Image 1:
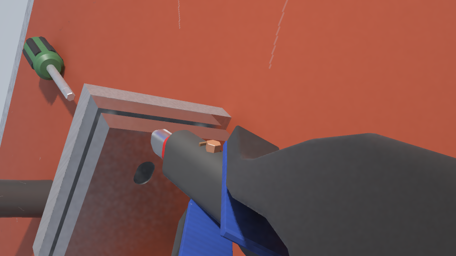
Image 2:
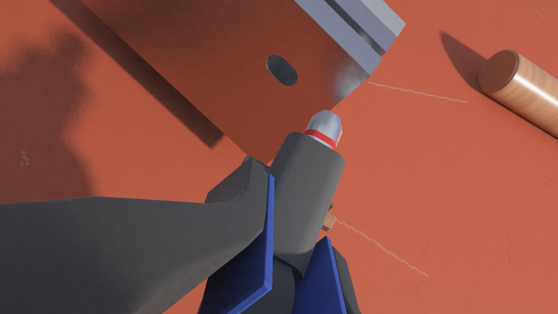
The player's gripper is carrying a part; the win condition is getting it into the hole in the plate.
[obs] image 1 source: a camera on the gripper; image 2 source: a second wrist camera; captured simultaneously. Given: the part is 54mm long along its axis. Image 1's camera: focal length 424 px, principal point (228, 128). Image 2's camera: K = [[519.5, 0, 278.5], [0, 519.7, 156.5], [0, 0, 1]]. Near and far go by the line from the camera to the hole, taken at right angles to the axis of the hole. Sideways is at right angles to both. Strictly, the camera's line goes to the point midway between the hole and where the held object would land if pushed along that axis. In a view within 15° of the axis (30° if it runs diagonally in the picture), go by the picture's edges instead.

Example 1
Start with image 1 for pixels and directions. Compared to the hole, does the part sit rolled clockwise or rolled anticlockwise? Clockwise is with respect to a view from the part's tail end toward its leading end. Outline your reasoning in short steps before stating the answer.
Across its leading end, its midline runs from (154, 145) to (156, 130)
Matched to the hole, that would run from (153, 145) to (158, 129)
So it's rolled about 10° anticlockwise
Answer: anticlockwise
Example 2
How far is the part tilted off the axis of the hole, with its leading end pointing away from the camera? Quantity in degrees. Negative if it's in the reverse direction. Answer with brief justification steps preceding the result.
Leading end at (155, 137)
20 mm back along its center line: (199, 170)
If it were straight, that would be at (186, 182)
The difference has a component of 1.8 px nearer to the camera
At about 2.87 px/mm, that's 1.8 / 2.87 = 0.6 mm
Its tail end leans asin(0.6 / 20) = 2° that way, so its leading end points further from the camera
Answer: +2
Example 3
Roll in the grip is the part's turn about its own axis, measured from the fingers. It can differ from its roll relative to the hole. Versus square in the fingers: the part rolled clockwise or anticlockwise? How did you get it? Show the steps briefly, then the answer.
Across its leading end, its midline runs from (154, 145) to (156, 130)
Square in the fingers, that would run from (152, 145) to (158, 130)
So it's rolled about 18° anticlockwise
Answer: anticlockwise
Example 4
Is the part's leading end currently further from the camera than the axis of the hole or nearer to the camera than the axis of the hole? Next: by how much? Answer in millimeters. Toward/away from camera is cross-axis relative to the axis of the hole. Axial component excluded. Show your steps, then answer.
Image 1: leading end at (155, 137), hole at (144, 173)
Image 2: leading end at (330, 116), hole at (281, 70)
Let g be the gap along the axis, d the offset away from image 1's camera, and s the offset to the right in image 1
s ≈ 8.0 mm
In image 1 it looks -6.6 mm out along the axis: 0.68 g + 0.73 d - 0.03 s = -6.6
In image 2 it looks 14.3 mm across the axis (right is positive): -0.7 d + 0.71 s = 14.3
Solving: g = 3.9 mm, d = -12.3 mm
Answer: nearer, 12.3 mm
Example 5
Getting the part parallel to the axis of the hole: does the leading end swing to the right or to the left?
right
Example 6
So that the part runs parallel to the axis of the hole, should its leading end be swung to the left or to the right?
right
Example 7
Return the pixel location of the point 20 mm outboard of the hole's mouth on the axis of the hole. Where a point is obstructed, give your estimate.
(171, 218)
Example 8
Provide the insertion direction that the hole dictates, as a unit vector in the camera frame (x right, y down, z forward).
[-0.49, -0.51, 0.71]
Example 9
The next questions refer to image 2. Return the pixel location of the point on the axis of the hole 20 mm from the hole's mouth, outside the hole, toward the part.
(237, 118)
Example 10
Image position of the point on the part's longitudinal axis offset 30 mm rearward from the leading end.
(278, 231)
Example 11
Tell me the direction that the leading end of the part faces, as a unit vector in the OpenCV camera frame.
[0.37, -0.74, 0.56]
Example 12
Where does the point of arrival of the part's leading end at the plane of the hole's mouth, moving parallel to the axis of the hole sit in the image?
(337, 107)
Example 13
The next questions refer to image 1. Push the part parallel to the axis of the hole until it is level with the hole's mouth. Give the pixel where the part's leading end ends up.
(150, 130)
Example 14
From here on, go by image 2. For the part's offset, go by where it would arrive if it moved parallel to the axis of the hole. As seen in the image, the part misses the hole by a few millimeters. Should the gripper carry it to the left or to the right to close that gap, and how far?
To the left, 14.6 mm
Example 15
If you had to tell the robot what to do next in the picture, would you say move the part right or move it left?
I'd say move it left.
